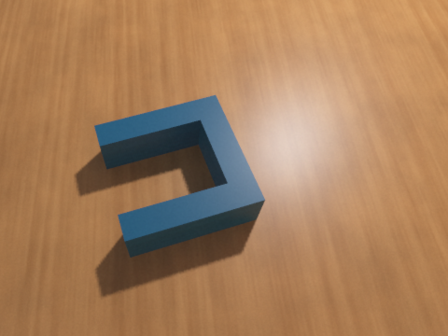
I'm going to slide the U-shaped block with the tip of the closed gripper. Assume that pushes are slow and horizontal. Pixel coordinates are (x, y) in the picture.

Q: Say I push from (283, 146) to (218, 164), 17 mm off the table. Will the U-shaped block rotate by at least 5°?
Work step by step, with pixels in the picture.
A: In the picture, it goes mostly left.
The center of mass is at (186, 169).
The push's line passes through the center of mass.
Pushing left, through the center of mass, slides it with almost no turn.
Answer: No
